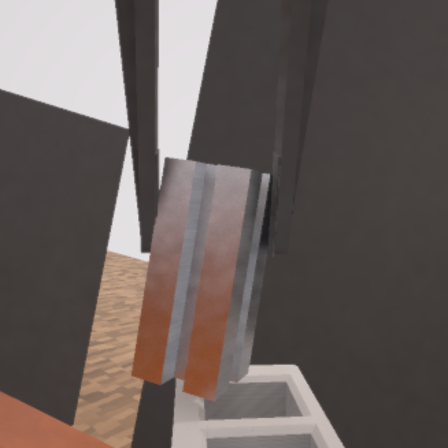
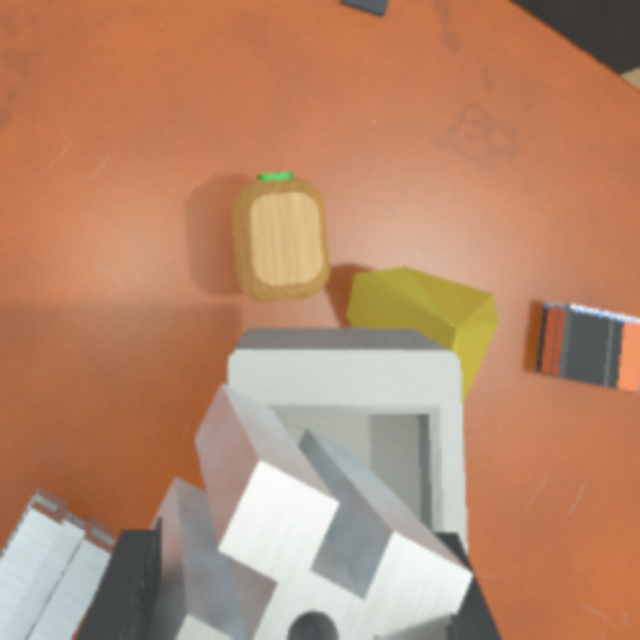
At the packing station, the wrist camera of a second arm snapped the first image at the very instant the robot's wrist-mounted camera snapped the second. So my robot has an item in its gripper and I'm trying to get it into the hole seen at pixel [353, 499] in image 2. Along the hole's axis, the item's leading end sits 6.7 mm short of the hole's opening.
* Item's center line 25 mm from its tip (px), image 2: [268, 529]
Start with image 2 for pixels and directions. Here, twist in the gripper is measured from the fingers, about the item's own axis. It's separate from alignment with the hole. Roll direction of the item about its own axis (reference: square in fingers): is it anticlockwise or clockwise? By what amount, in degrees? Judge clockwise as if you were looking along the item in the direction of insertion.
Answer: 27° clockwise
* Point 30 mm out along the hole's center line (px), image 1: [251, 309]
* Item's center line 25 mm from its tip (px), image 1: [203, 303]
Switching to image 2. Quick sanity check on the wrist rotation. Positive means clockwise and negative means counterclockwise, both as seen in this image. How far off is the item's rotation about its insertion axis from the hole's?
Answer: 27°
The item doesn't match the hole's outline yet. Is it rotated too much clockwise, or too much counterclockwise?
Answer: It's rotated too much clockwise.
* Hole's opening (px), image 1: [249, 394]
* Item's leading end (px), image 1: [192, 374]
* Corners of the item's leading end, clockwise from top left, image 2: [221, 383], [355, 454], [287, 608], [147, 533]
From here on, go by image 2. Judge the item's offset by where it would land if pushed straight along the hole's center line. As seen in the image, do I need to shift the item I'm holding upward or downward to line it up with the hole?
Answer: downward
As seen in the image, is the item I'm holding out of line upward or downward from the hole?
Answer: upward
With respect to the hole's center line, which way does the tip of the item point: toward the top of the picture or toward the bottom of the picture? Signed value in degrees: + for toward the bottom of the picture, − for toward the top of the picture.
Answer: 0
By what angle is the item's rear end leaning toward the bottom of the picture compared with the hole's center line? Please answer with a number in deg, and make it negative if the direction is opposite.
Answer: 0
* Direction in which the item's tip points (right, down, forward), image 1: [-0.16, 0.99, 0.02]
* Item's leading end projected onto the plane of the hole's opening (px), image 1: [192, 393]
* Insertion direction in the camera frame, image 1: [-0.02, 1.00, 0.04]
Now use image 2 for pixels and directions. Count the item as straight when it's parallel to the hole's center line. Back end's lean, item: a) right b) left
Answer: a
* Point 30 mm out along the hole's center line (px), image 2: [365, 543]
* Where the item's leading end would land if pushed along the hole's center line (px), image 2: [254, 485]
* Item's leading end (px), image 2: [253, 493]
